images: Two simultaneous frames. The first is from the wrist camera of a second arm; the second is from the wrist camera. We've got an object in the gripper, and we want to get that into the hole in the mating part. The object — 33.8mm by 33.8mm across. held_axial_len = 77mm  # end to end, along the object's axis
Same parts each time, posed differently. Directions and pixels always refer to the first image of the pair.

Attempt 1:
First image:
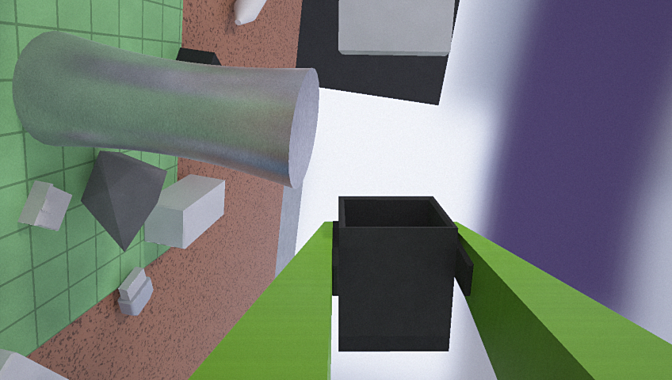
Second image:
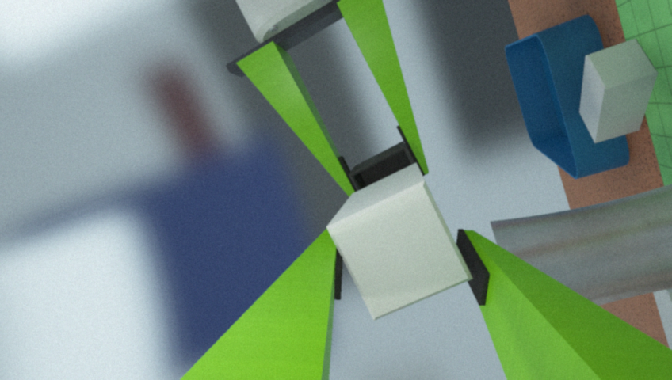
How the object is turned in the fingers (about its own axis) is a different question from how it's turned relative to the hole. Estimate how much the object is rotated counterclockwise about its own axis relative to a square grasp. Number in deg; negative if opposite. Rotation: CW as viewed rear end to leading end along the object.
+29

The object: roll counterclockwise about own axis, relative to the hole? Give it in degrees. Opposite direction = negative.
-1

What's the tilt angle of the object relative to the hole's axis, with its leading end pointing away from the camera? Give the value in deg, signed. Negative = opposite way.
+2
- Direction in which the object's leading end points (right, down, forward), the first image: [-0.02, 0.96, 0.29]
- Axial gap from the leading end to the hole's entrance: 54 mm

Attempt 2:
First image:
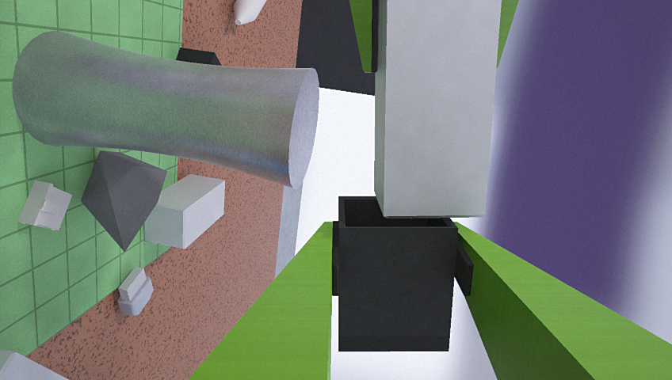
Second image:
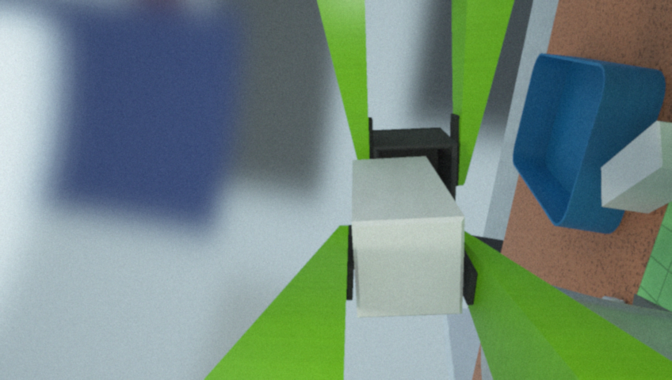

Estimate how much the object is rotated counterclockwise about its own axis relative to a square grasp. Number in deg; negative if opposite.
+5

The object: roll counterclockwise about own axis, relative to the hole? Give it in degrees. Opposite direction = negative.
+1

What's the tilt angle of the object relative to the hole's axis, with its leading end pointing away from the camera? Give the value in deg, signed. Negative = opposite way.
0
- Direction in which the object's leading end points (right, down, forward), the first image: [0.01, 0.97, 0.25]
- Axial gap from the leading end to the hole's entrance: 1 mm

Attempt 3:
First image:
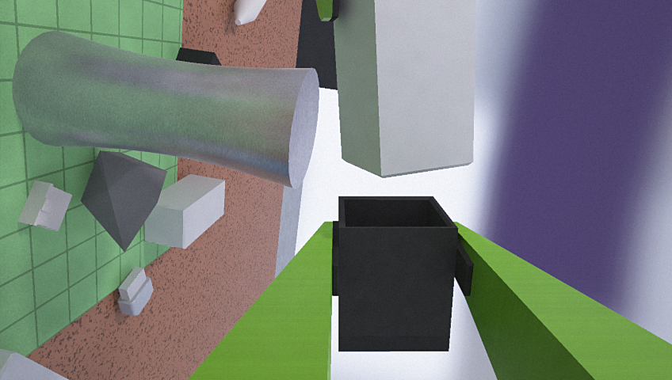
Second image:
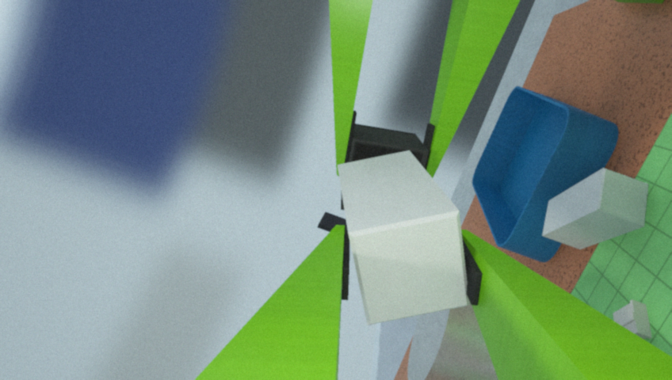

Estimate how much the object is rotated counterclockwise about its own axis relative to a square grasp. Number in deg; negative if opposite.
+13

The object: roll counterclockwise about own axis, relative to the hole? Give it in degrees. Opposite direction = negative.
+20
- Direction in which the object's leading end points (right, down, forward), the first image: [0.06, 0.97, 0.25]
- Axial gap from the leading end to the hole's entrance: 17 mm

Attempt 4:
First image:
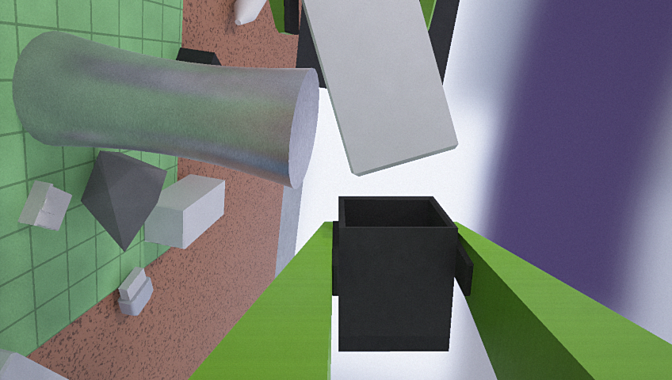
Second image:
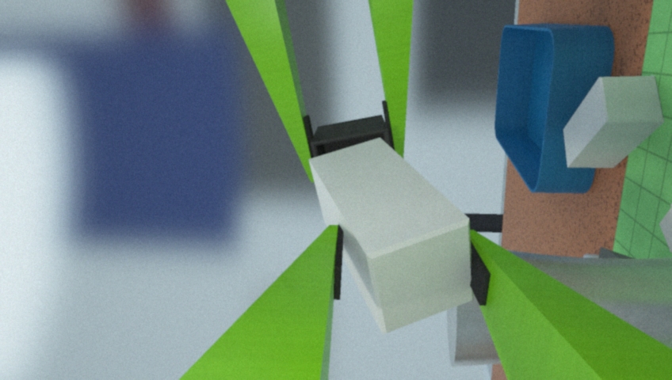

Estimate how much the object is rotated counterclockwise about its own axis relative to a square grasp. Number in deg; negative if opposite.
+13

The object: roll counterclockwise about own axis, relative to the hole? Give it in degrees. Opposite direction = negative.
+1

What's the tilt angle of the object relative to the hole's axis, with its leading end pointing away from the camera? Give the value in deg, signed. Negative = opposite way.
-10
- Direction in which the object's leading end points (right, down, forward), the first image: [0.28, 0.96, 0.05]
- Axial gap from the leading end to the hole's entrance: 18 mm
